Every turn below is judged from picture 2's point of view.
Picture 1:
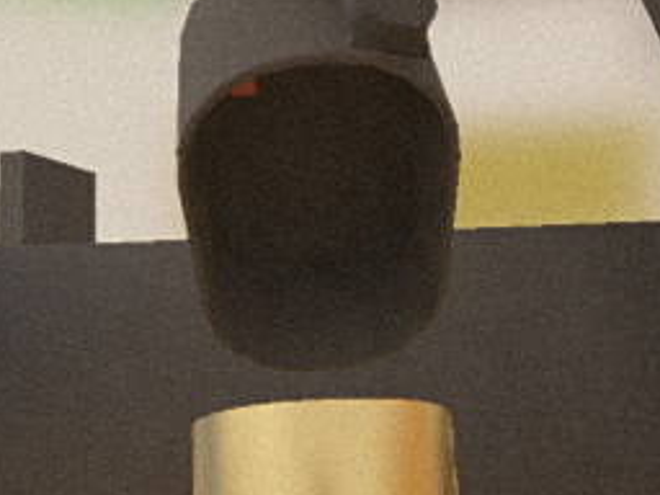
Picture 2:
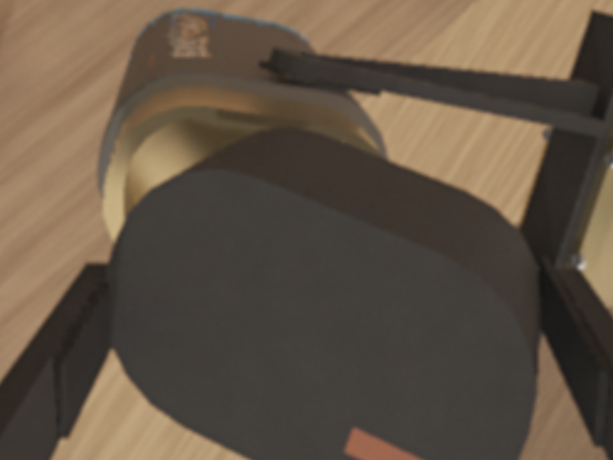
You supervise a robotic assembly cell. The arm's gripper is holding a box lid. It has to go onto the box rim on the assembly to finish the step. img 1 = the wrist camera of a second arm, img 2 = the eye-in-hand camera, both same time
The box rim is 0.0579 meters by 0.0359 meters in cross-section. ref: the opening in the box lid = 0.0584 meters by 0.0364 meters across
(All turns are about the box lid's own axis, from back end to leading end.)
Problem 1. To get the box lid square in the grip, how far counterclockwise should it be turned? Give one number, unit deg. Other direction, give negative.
17
